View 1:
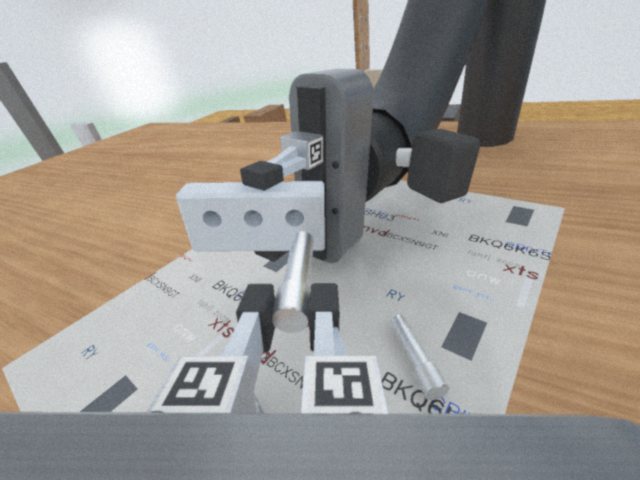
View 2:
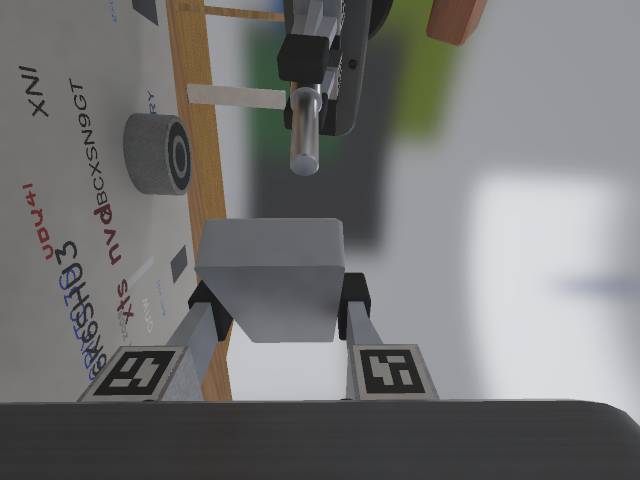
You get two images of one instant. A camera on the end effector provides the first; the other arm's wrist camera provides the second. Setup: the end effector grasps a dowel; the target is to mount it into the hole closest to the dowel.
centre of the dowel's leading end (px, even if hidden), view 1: (303, 240)
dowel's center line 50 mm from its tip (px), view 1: (290, 320)
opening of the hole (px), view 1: (294, 218)
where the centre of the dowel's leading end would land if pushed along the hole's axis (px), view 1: (306, 212)
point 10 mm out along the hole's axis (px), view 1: (293, 227)

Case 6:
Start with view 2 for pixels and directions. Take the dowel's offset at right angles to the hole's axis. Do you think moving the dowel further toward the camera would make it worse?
Yes

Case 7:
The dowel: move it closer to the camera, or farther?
Farther

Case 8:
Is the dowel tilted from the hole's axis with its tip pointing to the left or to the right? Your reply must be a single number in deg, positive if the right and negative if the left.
0
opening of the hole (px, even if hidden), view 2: (293, 244)
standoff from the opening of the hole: 27.5 mm
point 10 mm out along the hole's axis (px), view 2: (294, 218)
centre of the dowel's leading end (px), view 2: (304, 166)

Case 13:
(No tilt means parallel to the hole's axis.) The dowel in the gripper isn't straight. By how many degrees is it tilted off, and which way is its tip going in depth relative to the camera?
2°, tip toward the camera
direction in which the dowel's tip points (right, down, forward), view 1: [0.05, -0.58, 0.81]
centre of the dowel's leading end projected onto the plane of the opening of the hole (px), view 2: (302, 233)
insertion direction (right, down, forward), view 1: [0.02, -0.58, 0.82]

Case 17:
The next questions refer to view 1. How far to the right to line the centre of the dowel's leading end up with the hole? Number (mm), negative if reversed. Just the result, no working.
-5.8

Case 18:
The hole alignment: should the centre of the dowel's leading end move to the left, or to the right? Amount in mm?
left, 5.8 mm

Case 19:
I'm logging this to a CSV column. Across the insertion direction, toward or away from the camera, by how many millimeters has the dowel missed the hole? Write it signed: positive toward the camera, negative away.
4.4

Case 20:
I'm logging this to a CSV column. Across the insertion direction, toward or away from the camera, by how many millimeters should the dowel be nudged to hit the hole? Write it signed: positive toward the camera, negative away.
-4.4
